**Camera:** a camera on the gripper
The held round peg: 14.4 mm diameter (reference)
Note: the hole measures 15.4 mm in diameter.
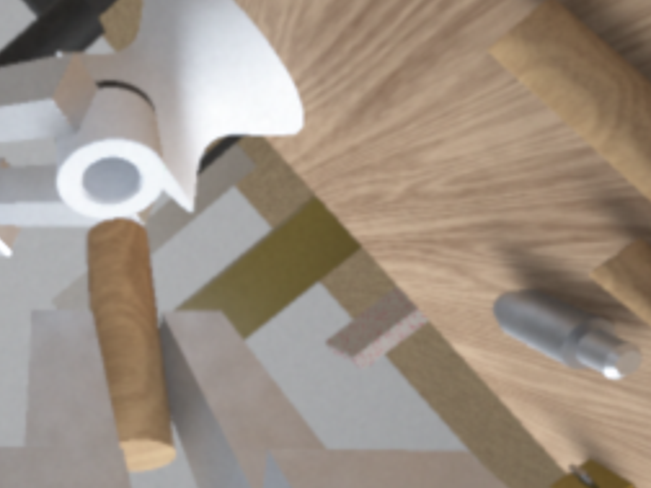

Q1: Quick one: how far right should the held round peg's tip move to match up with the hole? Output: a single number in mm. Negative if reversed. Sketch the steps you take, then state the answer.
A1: Tip at [116, 238], hole at [110, 181]
Gap along the axis ≈ 21.2 mm
Pushed straight in, it lands at [111, 176]
Its miss has a component of 0.9 px right
Scale that way ≈ 3.92 px/mm
Offset = 0.9 / 3.92 = 0.2 mm
Answer: -0.2

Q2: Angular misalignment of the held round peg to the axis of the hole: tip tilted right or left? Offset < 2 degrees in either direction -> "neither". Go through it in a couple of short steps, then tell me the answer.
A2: Tip at [116, 238]
50 mm back along its center line: [134, 438]
If it were straight, that would be at [134, 438]
The difference has a component of 0.0 px right
At about 5.39 px/mm, that's 0.0 / 5.39 = 0.0 mm
Its rear end leans asin(0.0 / 50) = 0° that way
Answer: neither

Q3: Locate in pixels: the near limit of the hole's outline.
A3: [108, 159]

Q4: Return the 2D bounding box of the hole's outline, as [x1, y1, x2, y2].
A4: [81, 159, 140, 202]

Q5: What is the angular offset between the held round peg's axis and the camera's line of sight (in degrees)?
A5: 49 degrees
